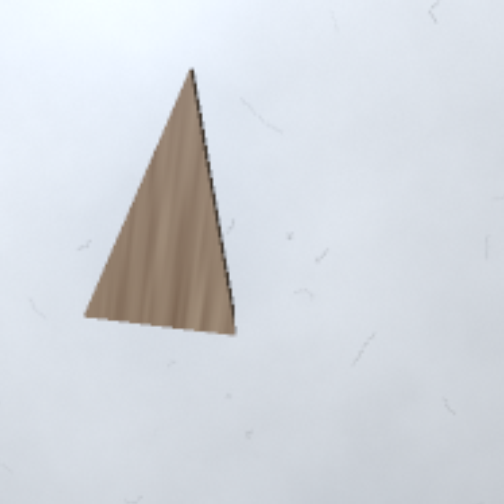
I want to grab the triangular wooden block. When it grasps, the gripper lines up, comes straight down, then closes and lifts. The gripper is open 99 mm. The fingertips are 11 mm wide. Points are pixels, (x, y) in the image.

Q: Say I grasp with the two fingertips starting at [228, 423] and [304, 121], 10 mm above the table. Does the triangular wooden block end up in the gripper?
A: No
